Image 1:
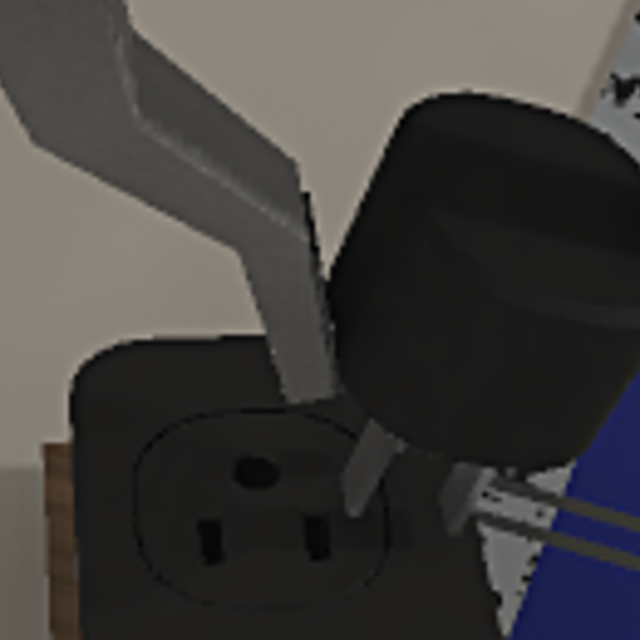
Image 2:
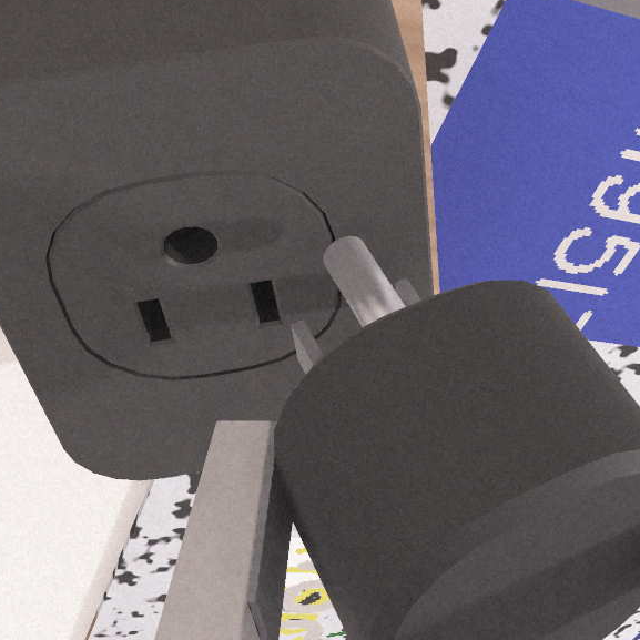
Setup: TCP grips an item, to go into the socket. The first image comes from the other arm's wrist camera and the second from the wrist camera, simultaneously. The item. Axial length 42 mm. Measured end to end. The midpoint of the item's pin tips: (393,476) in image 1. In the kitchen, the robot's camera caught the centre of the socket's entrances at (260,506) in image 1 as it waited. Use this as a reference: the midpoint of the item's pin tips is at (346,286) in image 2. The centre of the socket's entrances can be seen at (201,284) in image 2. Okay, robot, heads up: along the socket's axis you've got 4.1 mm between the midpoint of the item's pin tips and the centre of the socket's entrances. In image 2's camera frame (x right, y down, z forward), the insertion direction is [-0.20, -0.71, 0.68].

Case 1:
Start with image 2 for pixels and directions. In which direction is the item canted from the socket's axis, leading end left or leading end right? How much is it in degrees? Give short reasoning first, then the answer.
Leading end at (346,286)
30 mm back along its center line: (475,494)
If it were straight, that would be at (389,523)
The difference has a component of 89.2 px right
At about 10.63 px/mm, that's 89.2 / 10.63 = 8.4 mm
Its rear end leans asin(8.4 / 30) = 16° that way, so its leading end points left
Final answer: 16° left
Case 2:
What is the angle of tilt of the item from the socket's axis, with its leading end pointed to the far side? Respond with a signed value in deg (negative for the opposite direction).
1
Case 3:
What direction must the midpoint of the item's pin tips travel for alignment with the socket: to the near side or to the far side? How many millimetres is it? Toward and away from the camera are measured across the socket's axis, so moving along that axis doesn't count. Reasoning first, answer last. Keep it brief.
Image 2: leading end at (346,286), socket at (201,284)
Image 1: leading end at (393,476), socket at (260,506)
Let g be the gap along the axis, d the offset away from image 2's camera, and s the offset to the right in image 2
s ≈ 15.8 mm
In image 2 it looks 1.3 mm out along the axis: 0.73 g + 0.68 d - 0.06 s = 1.3
In image 1 it looks 4.6 mm out along the axis: 0.68 g - 0.73 d + 0.06 s = 4.6
Solving: g = 4.1 mm, d = -1.1 mm
Final answer: 1.1 mm to the far side
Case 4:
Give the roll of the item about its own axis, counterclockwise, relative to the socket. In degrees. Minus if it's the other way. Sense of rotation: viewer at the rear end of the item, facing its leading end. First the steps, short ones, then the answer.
Across its leading end, its midline runs from (287,310) to (404,264)
Matched to the socket, that would run from (287,310) to (404,263)
So it's rolled about 1° clockwise
Final answer: -1
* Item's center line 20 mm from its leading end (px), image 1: (459,354)
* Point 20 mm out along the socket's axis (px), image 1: (269,384)
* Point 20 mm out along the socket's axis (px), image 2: (210,431)
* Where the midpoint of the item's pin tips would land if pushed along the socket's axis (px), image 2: (342,260)
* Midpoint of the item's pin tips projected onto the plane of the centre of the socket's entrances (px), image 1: (389,499)
